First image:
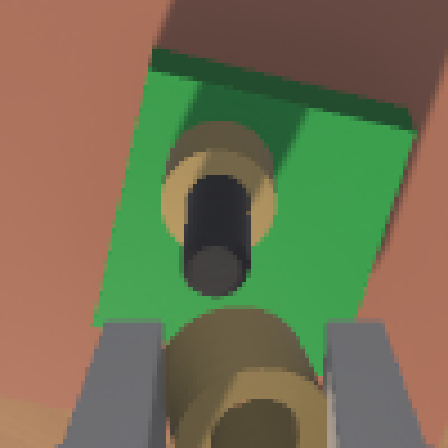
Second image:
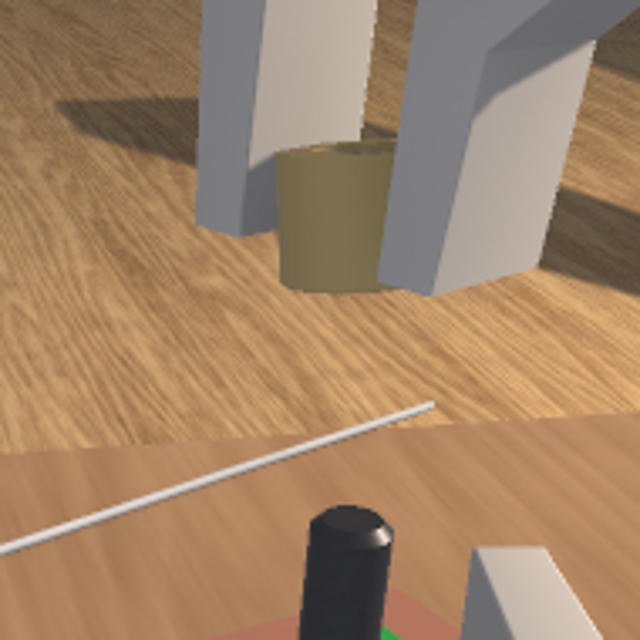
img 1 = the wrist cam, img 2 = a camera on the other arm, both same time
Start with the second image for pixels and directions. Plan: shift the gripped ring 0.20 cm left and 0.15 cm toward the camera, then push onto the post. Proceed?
No. That move goes the wrong way. Tilt the gripped ring's rear end 8° right and 9° toward the camera, pivoting on its leading end. Move the gripped ring 0.20 cm right and 0.15 cm toward the camera. Then guide it straight on.
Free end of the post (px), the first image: [215, 269]
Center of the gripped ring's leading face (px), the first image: [231, 370]
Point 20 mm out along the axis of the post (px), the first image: [212, 335]
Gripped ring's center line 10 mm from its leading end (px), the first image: [247, 415]
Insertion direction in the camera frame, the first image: [0.01, -0.45, 0.89]
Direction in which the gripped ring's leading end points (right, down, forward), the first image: [-0.18, -0.48, 0.86]
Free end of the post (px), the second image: [352, 518]
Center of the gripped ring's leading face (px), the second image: [362, 280]
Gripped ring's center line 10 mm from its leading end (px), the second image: [360, 189]
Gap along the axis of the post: 2.88 cm
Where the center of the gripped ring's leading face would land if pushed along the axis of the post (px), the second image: [336, 511]
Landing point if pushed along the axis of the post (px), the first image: [232, 270]
